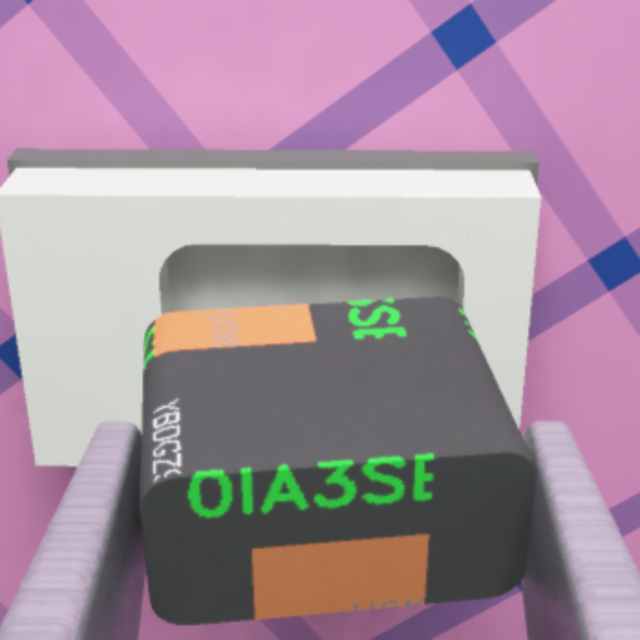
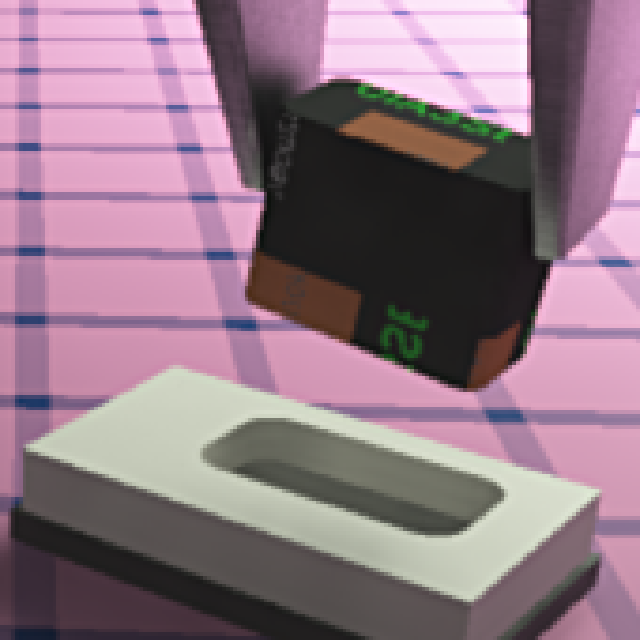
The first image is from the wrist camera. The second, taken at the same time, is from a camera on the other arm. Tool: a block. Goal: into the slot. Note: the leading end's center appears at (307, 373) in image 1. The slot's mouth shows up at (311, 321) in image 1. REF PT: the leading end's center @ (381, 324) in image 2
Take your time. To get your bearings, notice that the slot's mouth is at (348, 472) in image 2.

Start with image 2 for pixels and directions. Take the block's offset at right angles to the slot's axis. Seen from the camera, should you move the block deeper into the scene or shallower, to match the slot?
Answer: Shallower
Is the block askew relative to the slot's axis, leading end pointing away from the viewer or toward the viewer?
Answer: Away
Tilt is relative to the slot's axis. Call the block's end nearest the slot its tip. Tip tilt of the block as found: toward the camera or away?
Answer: As found, the tip is tilted 6.7° away from the camera.
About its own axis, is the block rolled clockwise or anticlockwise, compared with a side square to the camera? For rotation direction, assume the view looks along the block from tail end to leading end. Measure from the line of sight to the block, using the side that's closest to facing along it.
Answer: Clockwise
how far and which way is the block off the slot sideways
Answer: 2 mm right
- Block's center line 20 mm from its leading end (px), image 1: (326, 464)
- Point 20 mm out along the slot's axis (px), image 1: (307, 386)
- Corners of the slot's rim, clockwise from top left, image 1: (155, 243), (467, 245), (458, 394), (167, 392)
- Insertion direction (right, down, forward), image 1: [0.02, -0.47, 0.88]
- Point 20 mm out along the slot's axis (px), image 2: (361, 360)
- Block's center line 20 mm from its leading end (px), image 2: (409, 211)
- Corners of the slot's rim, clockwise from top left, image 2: (184, 458), (263, 411), (519, 487), (447, 544)
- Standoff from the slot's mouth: 25 mm
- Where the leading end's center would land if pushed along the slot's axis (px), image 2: (364, 463)
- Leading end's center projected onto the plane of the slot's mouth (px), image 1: (313, 292)
